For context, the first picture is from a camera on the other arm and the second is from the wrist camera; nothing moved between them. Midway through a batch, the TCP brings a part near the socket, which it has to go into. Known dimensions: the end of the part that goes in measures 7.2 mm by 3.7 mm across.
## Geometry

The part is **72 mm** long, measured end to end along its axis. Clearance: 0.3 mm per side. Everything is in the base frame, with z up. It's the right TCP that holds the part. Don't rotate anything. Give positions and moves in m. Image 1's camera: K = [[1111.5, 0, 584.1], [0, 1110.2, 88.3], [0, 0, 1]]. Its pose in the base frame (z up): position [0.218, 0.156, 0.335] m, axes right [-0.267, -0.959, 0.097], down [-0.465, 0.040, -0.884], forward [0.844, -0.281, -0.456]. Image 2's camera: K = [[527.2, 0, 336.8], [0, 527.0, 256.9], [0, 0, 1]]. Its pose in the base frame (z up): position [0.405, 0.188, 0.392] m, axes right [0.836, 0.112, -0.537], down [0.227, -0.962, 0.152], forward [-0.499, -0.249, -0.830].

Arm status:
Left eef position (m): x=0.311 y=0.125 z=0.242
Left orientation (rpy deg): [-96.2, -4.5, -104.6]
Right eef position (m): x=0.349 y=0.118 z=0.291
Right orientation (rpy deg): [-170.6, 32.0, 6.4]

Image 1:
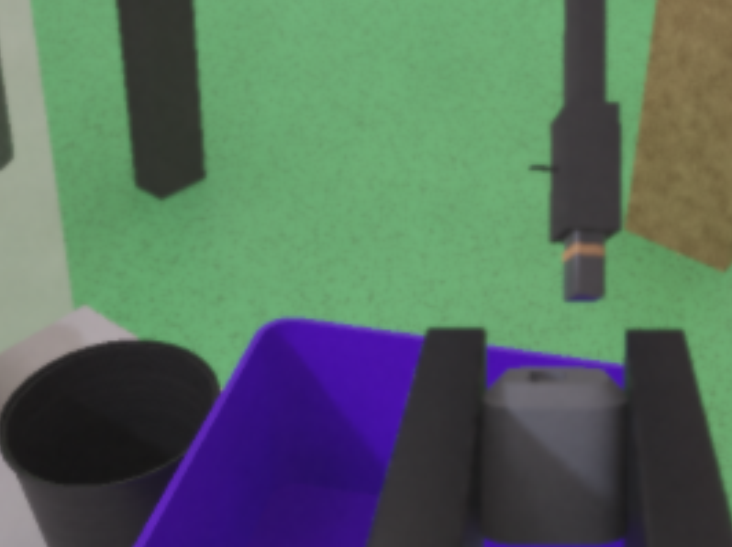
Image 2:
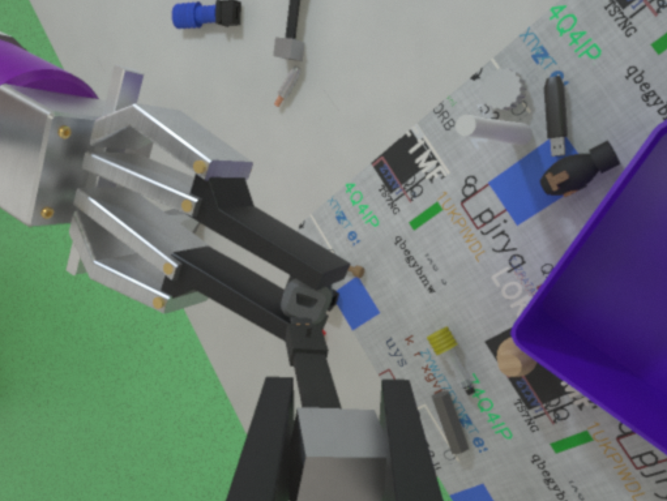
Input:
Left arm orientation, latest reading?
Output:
[-96.2, -4.5, -104.6]
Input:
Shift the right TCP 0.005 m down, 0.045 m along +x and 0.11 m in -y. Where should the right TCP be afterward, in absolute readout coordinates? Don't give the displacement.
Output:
x=0.394 y=0.008 z=0.286
